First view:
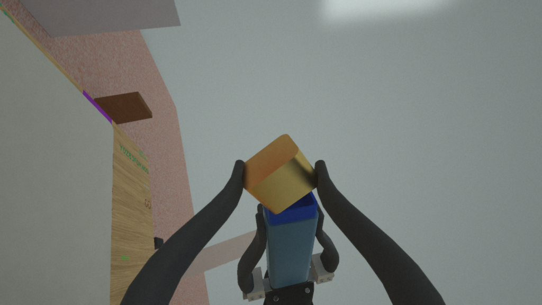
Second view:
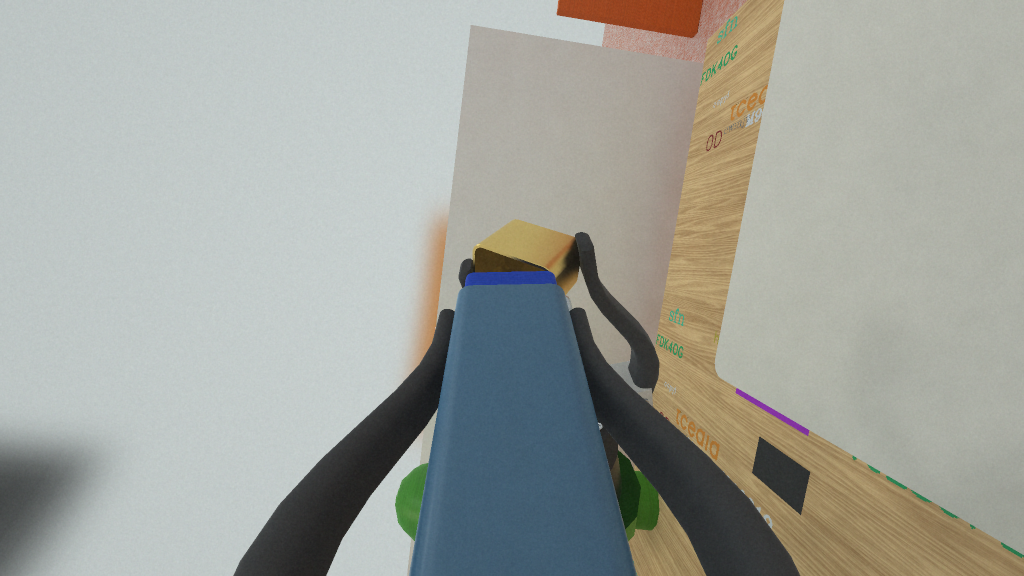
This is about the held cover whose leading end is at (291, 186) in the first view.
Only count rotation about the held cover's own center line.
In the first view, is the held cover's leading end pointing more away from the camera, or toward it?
away

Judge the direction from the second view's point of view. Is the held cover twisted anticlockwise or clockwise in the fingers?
clockwise

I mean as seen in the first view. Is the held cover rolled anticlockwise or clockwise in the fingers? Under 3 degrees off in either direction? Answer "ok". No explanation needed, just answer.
anticlockwise

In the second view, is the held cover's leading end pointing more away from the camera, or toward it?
toward
